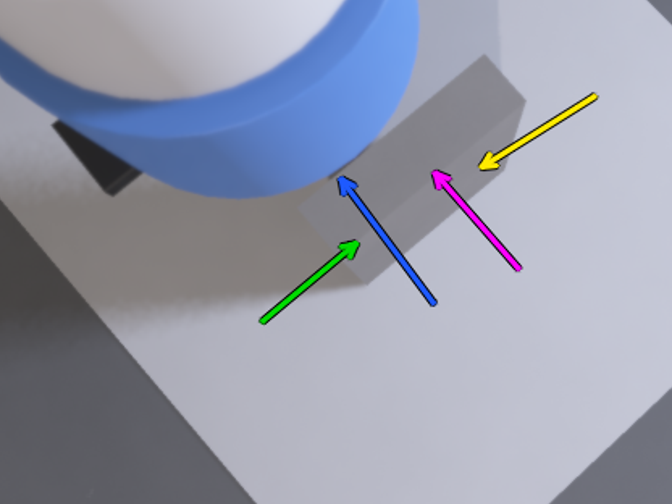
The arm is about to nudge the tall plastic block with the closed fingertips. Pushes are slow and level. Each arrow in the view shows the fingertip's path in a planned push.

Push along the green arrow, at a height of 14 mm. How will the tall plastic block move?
It slides along with almost no turn.
